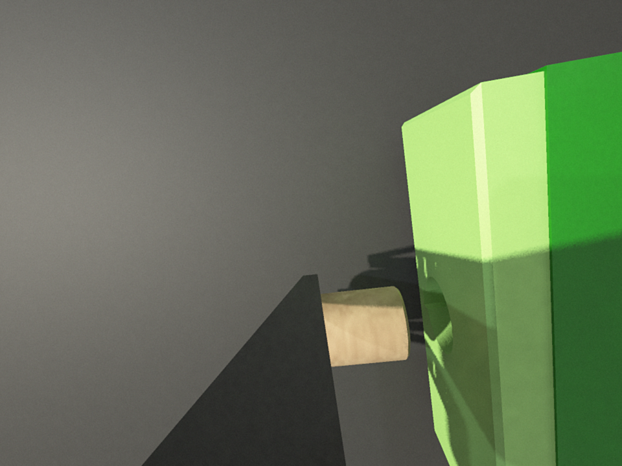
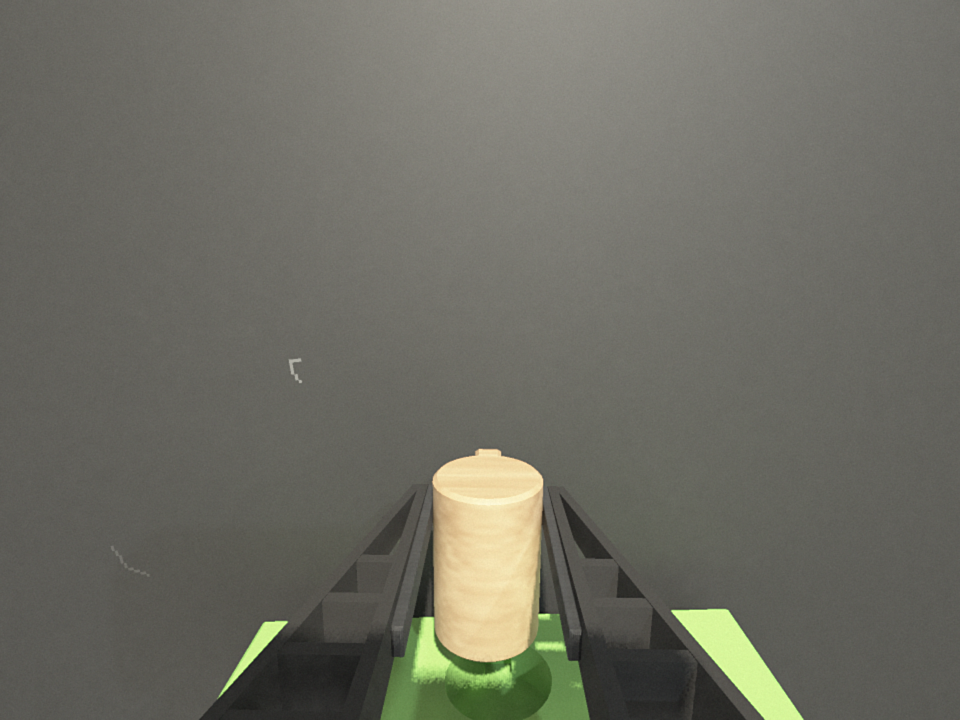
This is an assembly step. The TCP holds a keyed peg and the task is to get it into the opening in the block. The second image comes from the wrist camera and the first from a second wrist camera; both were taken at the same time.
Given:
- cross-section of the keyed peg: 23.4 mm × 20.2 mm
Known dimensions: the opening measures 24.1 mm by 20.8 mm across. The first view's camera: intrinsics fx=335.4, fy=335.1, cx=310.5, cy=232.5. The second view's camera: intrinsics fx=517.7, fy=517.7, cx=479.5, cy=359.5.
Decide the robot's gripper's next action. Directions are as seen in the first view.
Swing the keyed peg's back end 2° toward the bottom of the picture, pivoting on its leading end. Move the keyed peg 0.6 mm toward the top of the picture and 3.1 mm to the near side. Then slide it straight in.
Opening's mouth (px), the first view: (438, 314)
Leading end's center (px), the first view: (401, 321)
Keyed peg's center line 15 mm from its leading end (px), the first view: (348, 327)
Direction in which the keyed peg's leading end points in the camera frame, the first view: [0.99, -0.11, -0.04]
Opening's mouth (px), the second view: (498, 677)
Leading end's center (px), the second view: (486, 625)
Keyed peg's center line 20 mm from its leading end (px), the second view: (487, 531)
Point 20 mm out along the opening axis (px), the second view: (494, 585)
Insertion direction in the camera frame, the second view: [0.04, 0.98, 0.19]
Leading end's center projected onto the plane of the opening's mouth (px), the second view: (488, 667)
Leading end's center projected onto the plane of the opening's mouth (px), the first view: (435, 317)

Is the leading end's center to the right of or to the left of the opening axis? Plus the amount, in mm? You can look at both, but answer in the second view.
1.9 mm left

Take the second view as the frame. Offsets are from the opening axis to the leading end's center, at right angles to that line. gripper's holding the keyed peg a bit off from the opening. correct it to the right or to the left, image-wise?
to the right

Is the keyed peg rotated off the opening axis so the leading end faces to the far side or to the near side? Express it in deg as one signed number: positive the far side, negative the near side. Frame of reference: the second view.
+1
